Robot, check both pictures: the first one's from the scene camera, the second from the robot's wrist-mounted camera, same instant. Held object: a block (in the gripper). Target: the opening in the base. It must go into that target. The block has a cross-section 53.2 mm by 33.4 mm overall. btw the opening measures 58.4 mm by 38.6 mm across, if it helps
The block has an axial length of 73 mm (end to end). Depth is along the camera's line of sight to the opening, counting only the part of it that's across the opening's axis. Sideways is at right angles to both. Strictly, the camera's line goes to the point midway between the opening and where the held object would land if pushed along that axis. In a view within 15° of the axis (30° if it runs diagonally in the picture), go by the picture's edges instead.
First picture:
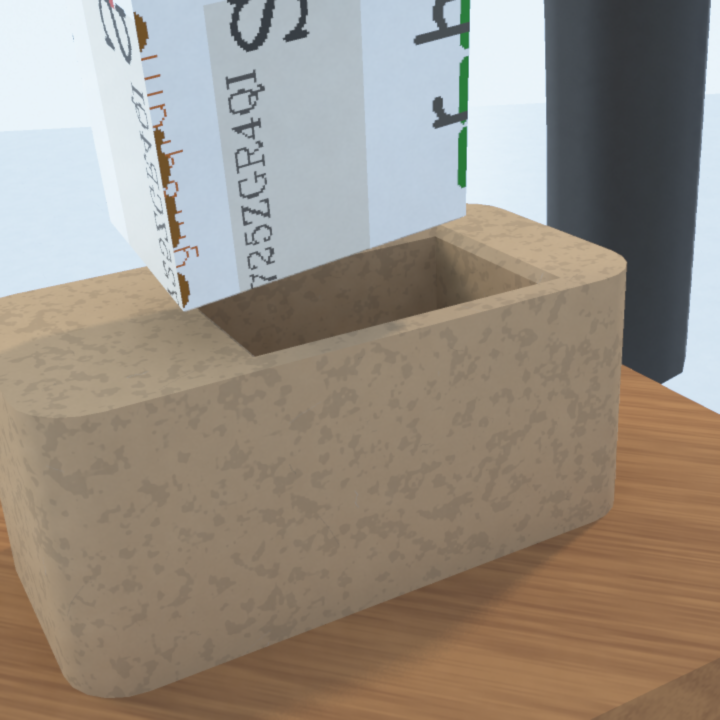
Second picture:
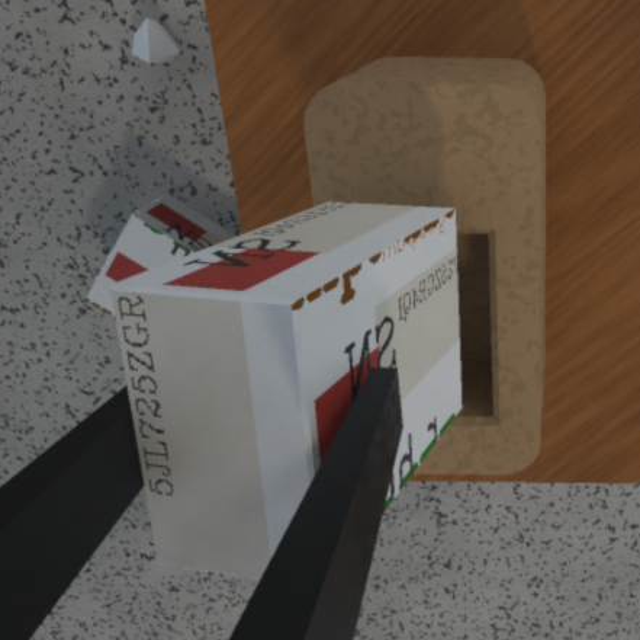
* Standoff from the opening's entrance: 0.0152 m
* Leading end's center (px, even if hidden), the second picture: [398, 306]
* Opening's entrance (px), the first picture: [359, 280]
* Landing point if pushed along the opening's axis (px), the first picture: [293, 302]
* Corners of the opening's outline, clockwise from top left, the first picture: [178, 284], [435, 227], [545, 277], [259, 350]
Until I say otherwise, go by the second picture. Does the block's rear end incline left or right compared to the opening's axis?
Left
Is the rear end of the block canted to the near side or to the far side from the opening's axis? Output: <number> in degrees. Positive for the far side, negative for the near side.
-0.5
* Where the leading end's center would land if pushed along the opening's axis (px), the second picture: [409, 283]
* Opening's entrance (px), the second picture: [422, 332]
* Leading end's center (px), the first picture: [287, 221]
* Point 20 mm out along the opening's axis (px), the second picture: [409, 367]
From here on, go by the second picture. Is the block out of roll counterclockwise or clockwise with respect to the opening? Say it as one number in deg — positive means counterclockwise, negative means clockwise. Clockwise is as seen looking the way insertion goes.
+0.8
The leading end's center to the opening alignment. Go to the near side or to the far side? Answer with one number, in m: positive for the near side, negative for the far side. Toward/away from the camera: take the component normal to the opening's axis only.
-0.0127
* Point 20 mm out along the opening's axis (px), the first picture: [353, 177]
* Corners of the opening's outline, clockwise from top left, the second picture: [344, 234], [487, 235], [492, 420], [363, 419]
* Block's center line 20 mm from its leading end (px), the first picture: [277, 116]
